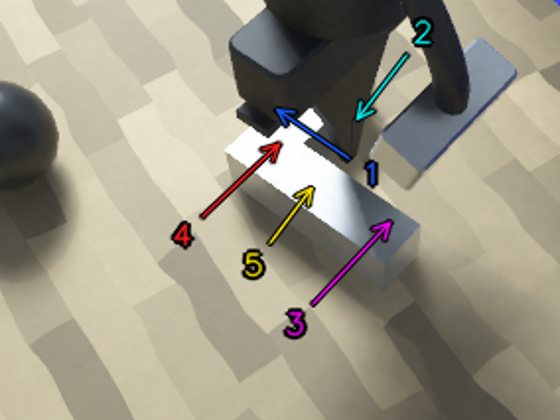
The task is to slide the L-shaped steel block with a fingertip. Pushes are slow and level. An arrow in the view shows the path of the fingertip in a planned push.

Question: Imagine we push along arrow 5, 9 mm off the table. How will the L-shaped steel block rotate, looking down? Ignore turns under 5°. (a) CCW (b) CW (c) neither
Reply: c
